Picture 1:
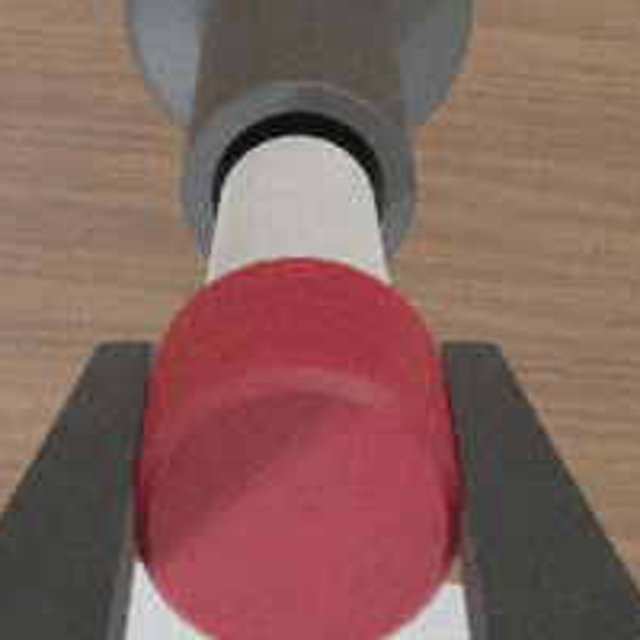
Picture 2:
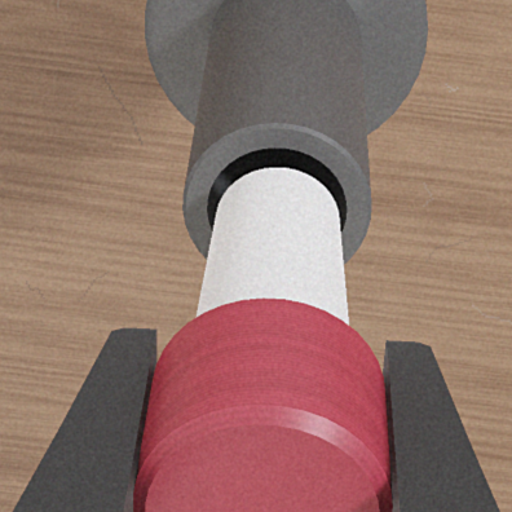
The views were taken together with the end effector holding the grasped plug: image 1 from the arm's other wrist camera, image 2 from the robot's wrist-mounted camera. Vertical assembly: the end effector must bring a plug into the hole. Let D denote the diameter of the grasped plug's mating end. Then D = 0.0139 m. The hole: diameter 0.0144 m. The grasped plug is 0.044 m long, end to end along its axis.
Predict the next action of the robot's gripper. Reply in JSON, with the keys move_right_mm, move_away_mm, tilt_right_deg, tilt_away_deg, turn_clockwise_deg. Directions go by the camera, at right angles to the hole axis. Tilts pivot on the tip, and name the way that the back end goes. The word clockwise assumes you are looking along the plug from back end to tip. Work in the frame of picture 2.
{"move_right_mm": -0.1, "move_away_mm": 0.1, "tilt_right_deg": 0, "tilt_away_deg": 0, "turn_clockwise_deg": 0}
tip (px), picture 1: [297, 208]
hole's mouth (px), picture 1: [298, 194]
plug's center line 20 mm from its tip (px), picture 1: [297, 328]
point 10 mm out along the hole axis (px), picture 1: [298, 248]
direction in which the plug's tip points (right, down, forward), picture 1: [0.00, -0.23, 0.97]
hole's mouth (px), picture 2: [277, 210]
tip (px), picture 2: [277, 222]
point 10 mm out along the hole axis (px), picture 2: [274, 261]
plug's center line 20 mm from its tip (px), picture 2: [271, 334]
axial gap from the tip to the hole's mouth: 3 mm
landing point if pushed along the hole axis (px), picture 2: [278, 209]
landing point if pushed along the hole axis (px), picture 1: [297, 195]
